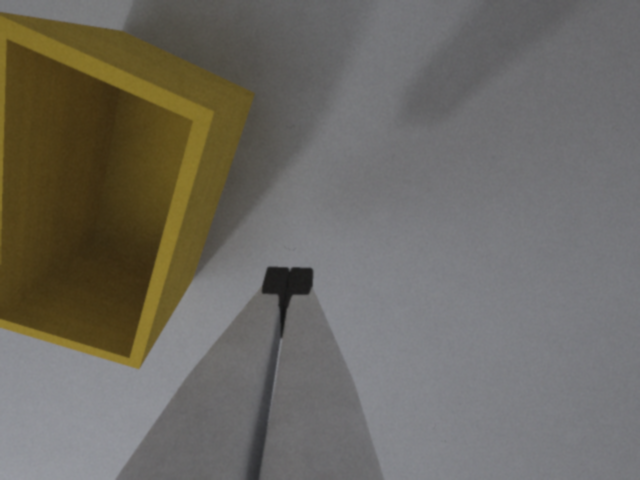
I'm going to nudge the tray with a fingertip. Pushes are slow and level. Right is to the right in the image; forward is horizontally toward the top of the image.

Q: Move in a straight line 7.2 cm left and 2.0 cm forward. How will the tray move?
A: It slides, and turns clockwise by about 40° (seen from above).

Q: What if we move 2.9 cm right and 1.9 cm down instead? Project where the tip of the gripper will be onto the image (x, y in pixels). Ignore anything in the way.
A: (367, 254)

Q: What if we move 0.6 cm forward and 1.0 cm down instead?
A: (292, 253)

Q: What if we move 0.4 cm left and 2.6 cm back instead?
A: (281, 339)

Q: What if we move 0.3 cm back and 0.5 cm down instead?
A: (291, 280)

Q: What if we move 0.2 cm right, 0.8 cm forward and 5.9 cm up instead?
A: (271, 422)

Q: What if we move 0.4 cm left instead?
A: (279, 281)

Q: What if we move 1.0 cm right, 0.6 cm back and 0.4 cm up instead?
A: (318, 302)
